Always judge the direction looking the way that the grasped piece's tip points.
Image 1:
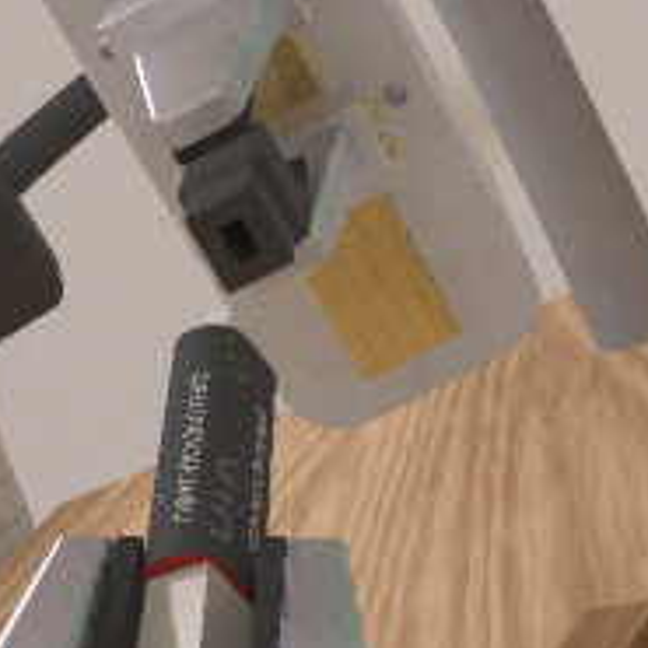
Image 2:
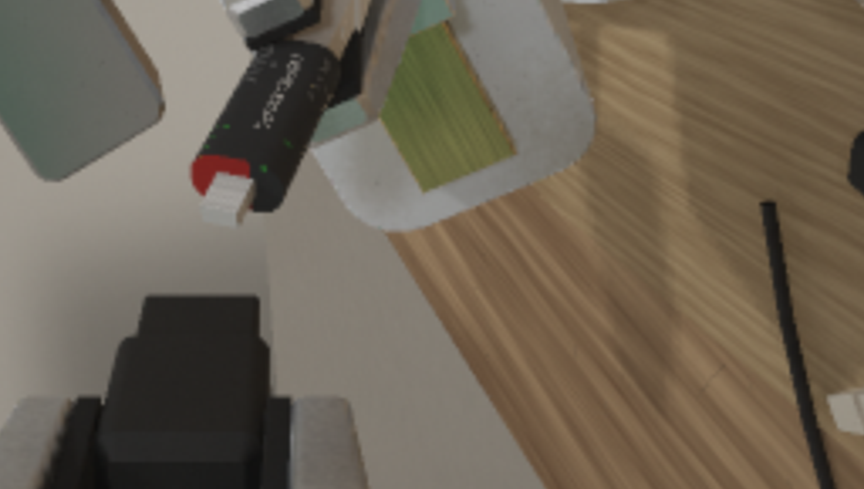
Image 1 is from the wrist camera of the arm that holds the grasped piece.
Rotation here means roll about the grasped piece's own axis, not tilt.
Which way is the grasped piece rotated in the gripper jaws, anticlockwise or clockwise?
Anticlockwise
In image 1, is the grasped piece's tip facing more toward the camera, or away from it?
Away
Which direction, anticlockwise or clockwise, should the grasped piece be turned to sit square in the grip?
Clockwise
